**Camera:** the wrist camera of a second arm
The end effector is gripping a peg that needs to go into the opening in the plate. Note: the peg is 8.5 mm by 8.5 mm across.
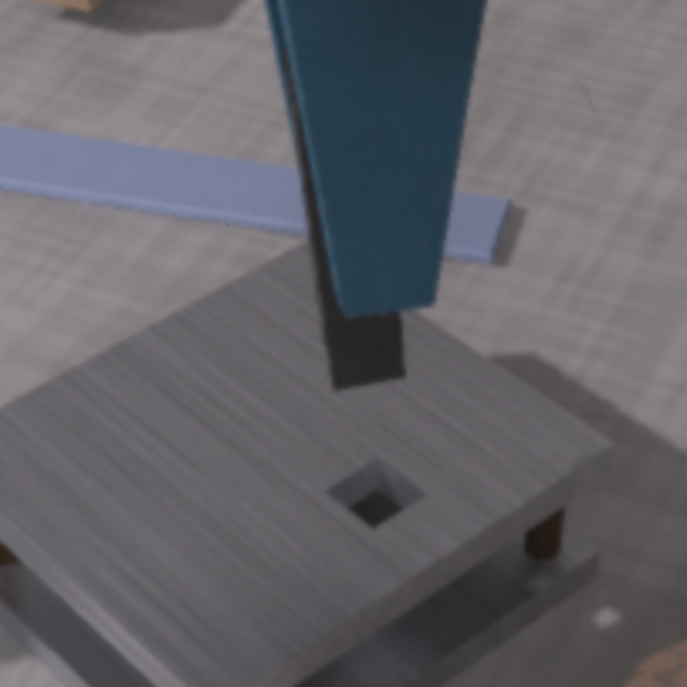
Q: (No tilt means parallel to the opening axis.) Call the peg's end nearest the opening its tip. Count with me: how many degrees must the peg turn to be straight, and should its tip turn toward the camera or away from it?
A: 18 degrees, toward the camera.
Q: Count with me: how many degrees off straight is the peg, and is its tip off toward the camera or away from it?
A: 18 degrees, away from the camera.
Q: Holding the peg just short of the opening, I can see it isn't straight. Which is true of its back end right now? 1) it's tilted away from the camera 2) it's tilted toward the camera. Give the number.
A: 2
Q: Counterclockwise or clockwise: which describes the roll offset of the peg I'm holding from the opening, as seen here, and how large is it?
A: Clockwise, 32°.
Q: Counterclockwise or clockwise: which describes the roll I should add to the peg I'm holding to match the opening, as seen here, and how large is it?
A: Counterclockwise, 32°.
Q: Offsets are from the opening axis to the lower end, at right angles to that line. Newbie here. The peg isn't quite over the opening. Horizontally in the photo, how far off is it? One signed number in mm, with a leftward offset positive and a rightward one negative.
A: +1.6 mm
